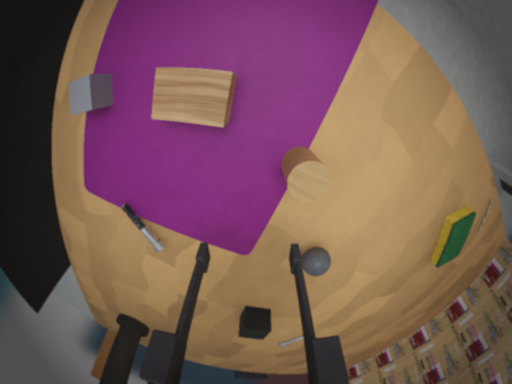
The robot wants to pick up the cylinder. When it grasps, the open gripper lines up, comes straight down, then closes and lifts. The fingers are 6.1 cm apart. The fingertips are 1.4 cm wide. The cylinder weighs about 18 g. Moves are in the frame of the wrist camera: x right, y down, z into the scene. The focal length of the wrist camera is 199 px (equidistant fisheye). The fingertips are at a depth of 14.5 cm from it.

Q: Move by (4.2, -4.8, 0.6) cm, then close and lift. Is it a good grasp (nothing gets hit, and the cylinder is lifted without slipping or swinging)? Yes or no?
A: Yes

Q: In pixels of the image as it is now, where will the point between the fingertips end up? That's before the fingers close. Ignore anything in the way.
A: (304, 187)

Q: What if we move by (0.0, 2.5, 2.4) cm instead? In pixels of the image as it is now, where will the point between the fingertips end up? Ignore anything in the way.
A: (250, 269)

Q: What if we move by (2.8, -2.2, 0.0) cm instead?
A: (287, 223)

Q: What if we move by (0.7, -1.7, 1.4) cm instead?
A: (258, 226)

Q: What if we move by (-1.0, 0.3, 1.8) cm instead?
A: (238, 248)

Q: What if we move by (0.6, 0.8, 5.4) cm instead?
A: (256, 243)

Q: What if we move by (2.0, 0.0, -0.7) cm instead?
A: (277, 254)

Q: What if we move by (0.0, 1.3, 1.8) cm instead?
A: (250, 259)
